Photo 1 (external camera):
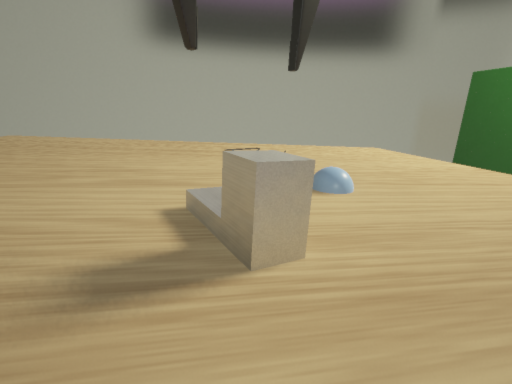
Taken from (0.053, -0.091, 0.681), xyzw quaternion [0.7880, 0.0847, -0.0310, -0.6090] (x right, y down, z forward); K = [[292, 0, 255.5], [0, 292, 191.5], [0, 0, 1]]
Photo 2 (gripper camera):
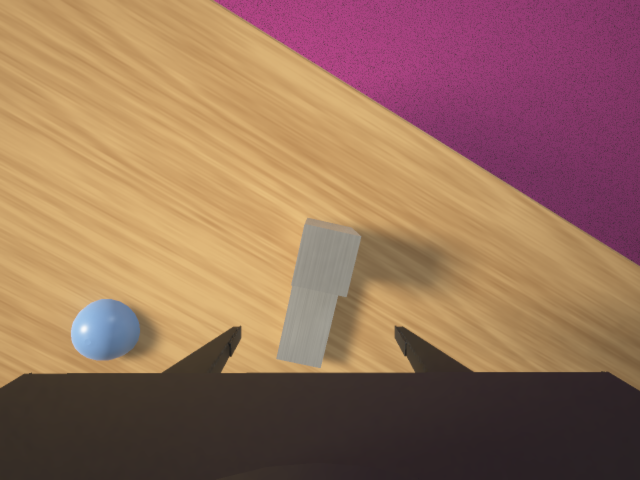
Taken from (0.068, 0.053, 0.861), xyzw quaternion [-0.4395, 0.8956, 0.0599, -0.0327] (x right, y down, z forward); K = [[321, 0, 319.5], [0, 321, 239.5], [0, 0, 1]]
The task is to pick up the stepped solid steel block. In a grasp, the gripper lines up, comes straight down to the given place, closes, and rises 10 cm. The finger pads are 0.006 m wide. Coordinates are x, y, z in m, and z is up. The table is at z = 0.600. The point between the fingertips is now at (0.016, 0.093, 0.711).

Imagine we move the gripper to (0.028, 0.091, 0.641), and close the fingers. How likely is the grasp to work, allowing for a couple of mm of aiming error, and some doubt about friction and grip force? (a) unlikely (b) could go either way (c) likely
c
